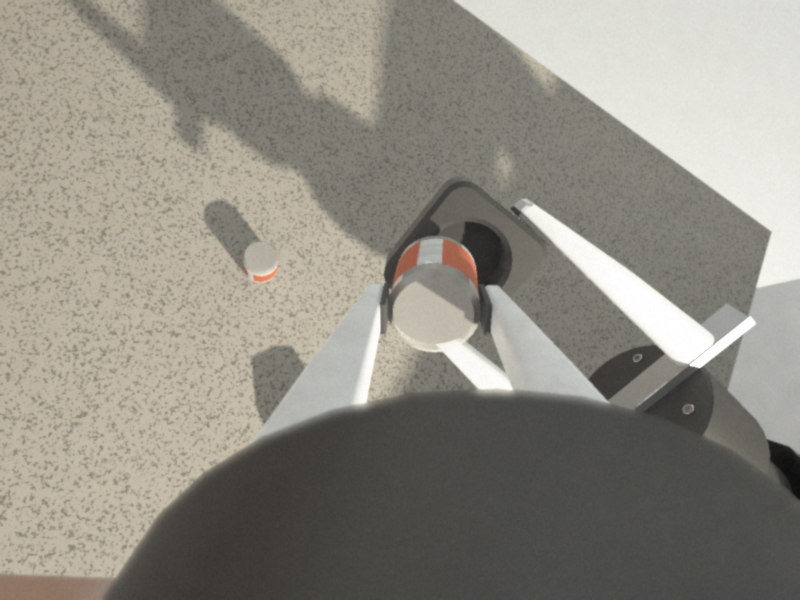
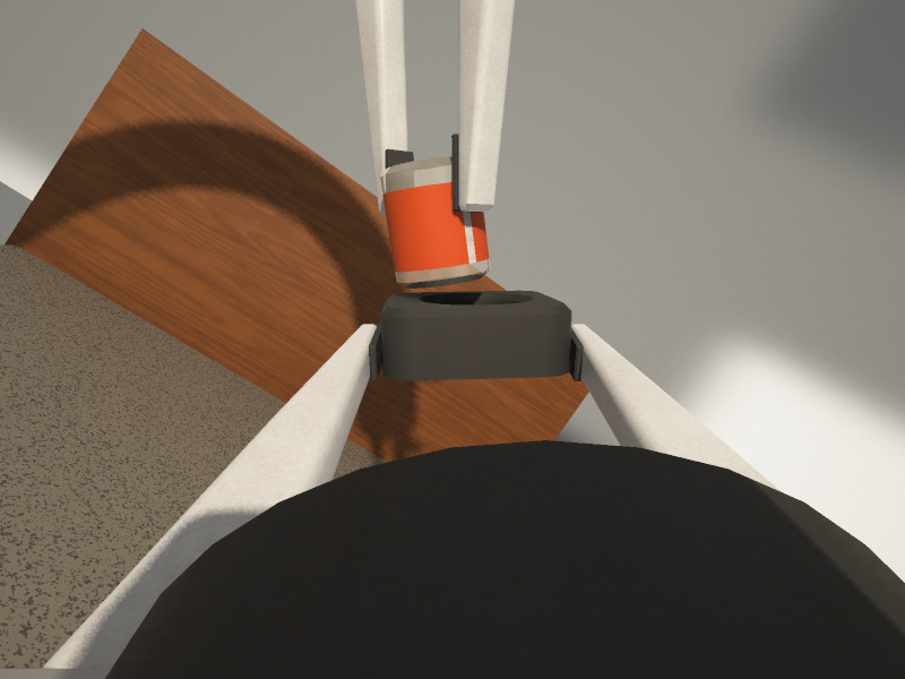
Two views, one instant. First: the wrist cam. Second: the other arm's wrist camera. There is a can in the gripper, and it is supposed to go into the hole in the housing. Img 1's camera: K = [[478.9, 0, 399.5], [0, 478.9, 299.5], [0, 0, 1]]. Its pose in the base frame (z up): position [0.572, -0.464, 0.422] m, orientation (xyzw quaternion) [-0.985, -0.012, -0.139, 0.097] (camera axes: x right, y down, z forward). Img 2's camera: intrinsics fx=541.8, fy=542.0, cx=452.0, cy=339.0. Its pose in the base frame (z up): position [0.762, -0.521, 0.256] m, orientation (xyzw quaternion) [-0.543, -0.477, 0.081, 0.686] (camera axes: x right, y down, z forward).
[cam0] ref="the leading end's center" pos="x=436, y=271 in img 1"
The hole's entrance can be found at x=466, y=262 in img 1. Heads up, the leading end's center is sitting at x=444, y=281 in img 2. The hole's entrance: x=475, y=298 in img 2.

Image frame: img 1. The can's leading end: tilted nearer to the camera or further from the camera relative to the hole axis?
Nearer
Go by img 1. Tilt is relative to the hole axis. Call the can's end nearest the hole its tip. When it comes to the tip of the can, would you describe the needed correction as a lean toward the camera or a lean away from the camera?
Away
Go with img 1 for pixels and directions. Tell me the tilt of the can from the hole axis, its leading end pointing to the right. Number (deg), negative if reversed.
+5
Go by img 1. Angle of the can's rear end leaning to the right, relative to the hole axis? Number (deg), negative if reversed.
-5
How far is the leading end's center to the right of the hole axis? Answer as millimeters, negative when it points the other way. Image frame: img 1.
-12
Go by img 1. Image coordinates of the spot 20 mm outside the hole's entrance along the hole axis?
x=472, y=278
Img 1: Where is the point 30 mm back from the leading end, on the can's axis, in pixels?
x=433, y=308
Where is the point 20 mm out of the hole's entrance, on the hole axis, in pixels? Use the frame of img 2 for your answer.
x=475, y=228
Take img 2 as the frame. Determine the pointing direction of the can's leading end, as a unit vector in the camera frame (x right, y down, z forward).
[0.13, 0.97, 0.21]
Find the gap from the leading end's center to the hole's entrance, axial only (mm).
5 mm
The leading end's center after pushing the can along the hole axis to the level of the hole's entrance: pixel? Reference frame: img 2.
x=444, y=296
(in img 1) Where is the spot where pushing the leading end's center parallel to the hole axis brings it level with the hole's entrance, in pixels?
x=435, y=267
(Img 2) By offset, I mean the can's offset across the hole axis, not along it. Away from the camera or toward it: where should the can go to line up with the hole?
Toward it
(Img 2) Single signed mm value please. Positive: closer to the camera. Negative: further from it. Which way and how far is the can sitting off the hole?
-7
